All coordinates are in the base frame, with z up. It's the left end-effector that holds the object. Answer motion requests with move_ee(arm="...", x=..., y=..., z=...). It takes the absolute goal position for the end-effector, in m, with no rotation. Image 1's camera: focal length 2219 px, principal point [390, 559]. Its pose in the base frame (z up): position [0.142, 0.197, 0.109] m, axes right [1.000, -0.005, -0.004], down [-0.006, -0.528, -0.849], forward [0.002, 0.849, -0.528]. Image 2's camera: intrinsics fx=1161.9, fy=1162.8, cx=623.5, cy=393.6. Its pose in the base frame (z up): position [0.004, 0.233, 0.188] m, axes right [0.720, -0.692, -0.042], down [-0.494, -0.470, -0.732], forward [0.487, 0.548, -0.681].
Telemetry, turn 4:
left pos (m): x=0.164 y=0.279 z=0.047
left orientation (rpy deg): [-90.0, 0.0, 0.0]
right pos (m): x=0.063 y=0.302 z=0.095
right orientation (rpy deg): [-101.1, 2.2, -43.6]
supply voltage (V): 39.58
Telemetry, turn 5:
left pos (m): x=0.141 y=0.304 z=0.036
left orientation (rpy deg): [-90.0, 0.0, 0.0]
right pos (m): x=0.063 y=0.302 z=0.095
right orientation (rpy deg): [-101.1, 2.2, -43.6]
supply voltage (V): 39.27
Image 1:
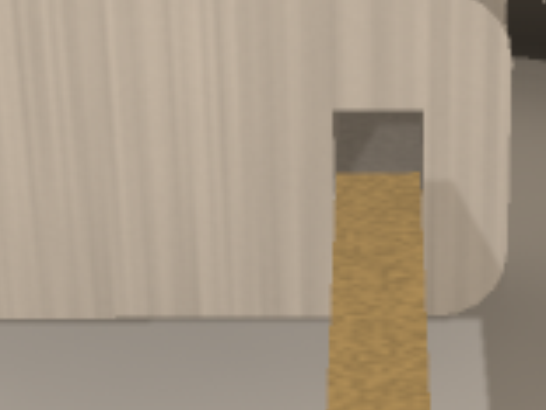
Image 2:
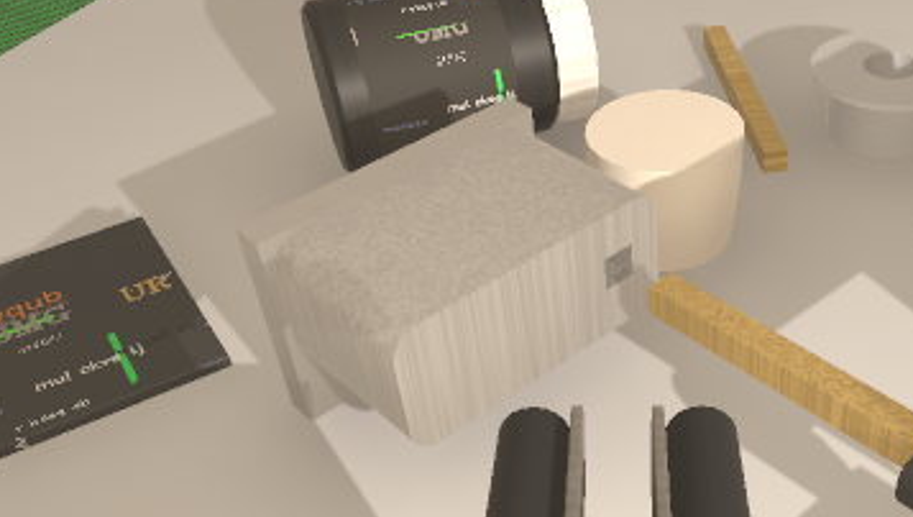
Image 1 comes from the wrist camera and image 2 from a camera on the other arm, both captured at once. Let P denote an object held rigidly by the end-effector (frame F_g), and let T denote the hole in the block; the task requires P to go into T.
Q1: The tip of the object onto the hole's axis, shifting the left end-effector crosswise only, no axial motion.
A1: move_ee(arm="left", x=0.141, y=0.304, z=0.036)

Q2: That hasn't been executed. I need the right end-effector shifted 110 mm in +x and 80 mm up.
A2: move_ee(arm="right", x=0.173, y=0.302, z=0.175)
